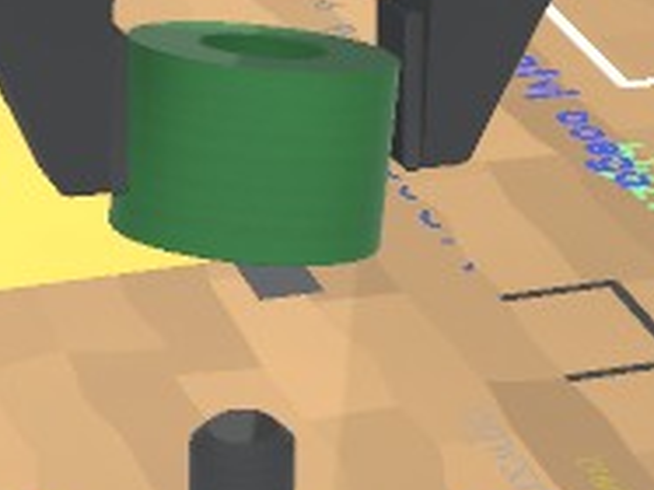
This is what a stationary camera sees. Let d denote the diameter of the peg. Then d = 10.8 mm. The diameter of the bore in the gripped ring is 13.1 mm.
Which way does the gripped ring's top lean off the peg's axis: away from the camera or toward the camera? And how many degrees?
Away, 14 degrees
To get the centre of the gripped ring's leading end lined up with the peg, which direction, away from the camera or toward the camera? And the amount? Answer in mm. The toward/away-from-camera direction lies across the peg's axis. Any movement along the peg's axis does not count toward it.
Toward, 1 mm
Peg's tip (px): (243, 425)
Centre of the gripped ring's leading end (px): (244, 234)
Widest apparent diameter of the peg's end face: 70 px
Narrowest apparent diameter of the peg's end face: 35 px
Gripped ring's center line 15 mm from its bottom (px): (259, 86)
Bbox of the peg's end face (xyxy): [208, 408, 278, 443]
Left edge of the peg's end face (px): (208, 425)
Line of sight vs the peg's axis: 61 degrees
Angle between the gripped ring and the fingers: 8 degrees
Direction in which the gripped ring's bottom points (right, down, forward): [-0.11, 0.99, 0.12]
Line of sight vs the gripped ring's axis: 78 degrees
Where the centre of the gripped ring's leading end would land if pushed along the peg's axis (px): (239, 421)
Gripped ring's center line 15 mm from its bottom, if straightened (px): (247, 96)
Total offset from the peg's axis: 1 mm
